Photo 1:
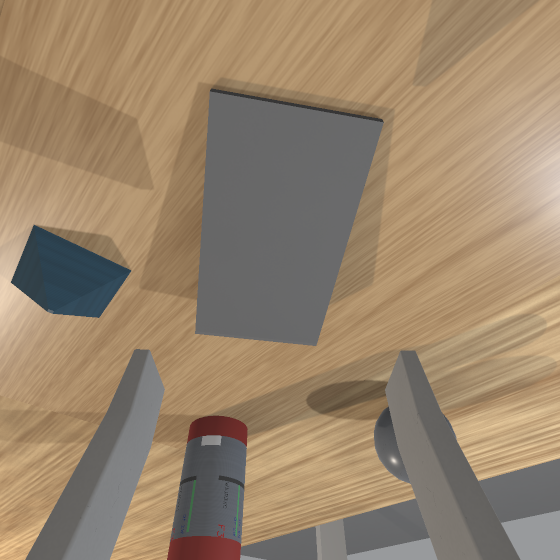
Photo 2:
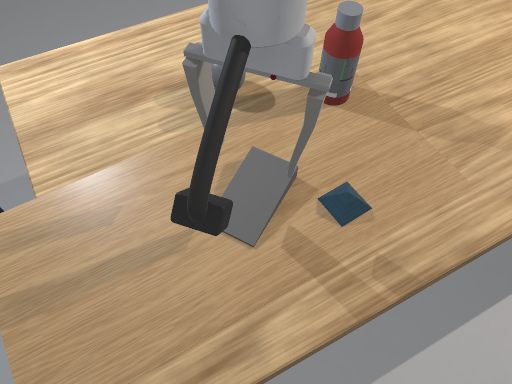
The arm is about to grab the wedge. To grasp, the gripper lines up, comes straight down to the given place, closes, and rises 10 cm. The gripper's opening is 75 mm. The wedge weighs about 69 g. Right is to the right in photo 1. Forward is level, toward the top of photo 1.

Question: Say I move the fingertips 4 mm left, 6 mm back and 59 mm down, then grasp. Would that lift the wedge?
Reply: Yes
